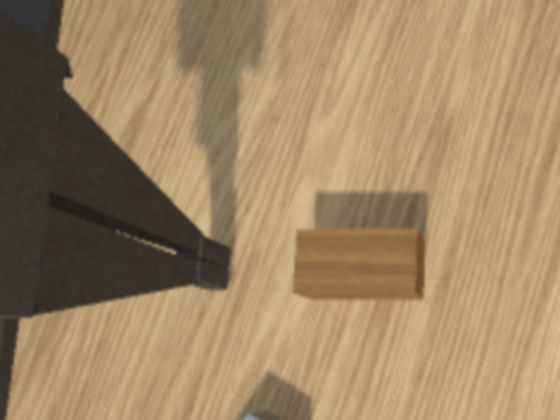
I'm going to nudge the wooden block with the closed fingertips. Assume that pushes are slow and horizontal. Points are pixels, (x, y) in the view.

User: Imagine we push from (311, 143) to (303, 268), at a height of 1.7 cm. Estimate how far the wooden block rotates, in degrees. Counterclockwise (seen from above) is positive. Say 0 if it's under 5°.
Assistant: 40

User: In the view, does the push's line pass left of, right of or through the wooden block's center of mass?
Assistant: Left of it

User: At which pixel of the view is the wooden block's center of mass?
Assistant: (362, 265)

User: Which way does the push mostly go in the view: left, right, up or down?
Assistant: down
